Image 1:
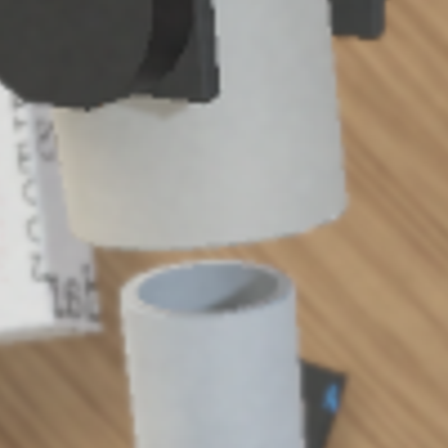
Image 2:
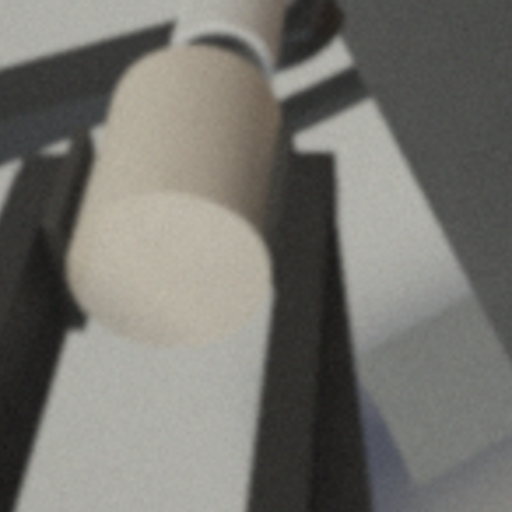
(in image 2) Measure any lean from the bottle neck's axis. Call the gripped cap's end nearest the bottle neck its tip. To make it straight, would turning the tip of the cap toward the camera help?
Yes

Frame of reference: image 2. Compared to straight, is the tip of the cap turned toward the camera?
No

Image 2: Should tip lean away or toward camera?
toward

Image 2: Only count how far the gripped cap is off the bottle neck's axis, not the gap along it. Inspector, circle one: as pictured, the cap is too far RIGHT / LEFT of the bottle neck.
Left

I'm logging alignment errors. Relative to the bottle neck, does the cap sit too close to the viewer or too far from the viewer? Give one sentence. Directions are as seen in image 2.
It sits too far from the viewer.

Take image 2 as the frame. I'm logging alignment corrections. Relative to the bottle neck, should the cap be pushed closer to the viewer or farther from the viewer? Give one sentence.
It should be pushed closer to the viewer.

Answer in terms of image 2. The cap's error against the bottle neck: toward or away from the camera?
Away

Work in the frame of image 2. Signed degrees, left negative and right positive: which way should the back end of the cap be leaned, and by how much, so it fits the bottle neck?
-2°

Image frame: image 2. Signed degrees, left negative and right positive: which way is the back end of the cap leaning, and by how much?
+2°
